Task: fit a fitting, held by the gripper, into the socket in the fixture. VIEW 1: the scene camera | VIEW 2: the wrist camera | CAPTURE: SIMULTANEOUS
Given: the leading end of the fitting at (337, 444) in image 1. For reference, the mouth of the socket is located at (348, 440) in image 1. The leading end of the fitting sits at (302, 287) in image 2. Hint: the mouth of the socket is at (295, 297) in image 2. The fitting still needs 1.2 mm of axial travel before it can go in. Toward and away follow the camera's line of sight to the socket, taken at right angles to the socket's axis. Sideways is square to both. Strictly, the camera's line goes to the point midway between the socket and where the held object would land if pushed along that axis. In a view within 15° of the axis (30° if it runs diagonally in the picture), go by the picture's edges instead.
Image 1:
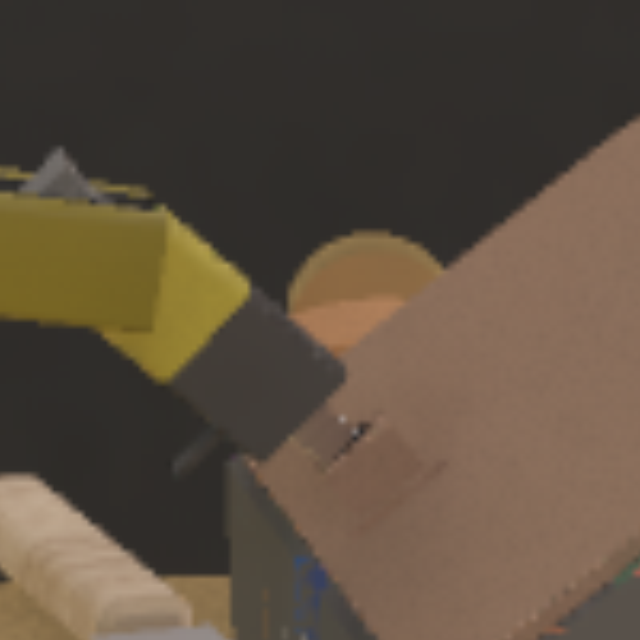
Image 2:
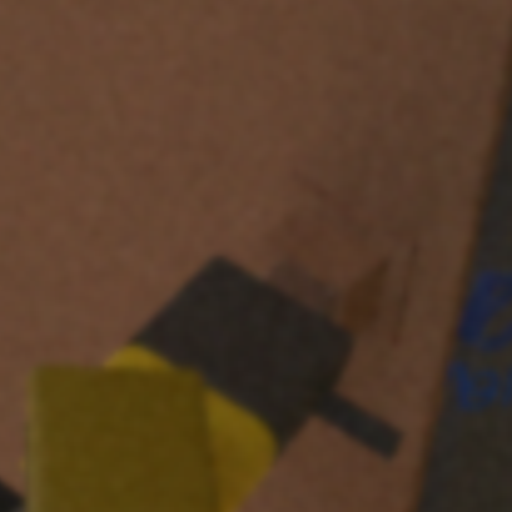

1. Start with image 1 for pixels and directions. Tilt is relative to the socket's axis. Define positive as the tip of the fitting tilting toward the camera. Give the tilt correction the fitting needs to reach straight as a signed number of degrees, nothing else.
5
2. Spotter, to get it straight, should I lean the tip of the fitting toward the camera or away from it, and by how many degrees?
Toward the camera, 5°
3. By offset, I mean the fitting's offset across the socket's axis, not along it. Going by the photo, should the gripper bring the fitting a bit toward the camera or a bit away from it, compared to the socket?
A bit away from the camera, 3 mm.
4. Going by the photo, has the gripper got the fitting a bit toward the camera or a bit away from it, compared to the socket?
A bit toward the camera, 3 mm.
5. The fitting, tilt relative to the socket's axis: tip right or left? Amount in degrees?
10° right
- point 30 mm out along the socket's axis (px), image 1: (185, 240)
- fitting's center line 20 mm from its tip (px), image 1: (209, 336)
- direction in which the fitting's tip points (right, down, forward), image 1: [0.75, 0.63, 0.21]
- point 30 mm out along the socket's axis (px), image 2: (74, 474)
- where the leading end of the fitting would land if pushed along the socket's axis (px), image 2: (310, 281)
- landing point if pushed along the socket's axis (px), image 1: (344, 452)
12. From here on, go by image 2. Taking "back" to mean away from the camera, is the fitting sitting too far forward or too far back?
too far forward
